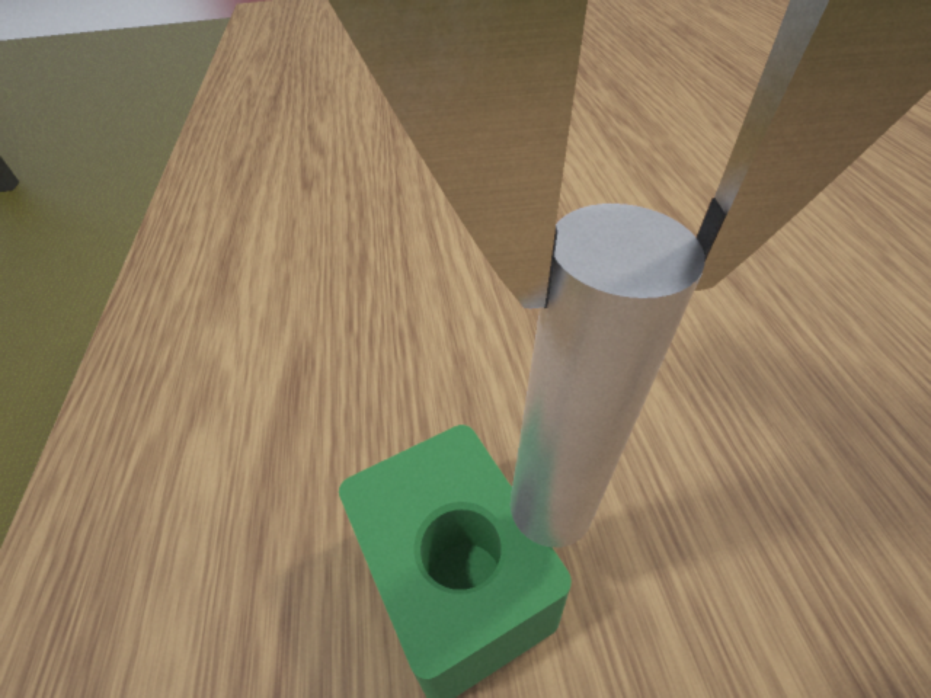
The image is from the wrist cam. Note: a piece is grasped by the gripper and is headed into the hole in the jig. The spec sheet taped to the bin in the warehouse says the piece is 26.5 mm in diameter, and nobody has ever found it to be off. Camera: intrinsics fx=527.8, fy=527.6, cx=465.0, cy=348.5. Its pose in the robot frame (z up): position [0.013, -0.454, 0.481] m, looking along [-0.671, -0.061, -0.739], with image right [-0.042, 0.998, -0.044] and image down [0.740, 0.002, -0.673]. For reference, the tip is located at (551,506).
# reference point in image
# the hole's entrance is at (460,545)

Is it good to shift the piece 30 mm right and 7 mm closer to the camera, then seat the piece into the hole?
No. That move goes the wrong way. Swing the piece's tail end 2.9° left, pivoting on its tip. Move the piece 30 mm left and 7 mm closer to the camera. Then push it straight in.
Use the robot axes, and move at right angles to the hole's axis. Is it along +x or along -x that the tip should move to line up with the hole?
+x
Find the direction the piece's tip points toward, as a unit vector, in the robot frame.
[-0.01, -0.05, -1.00]
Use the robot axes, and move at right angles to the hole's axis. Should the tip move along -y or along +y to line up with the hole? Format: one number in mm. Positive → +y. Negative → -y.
-30
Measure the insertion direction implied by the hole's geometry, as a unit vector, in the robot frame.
[0.00, 0.00, -1.00]
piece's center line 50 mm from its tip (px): (576,419)
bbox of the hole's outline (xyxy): [419, 507, 501, 587]
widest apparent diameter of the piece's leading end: 85 px
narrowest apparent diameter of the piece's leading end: 75 px
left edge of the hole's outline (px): (420,543)
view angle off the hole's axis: 22.1°
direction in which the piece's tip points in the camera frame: [-0.01, 0.66, 0.75]
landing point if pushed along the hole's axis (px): (547,529)
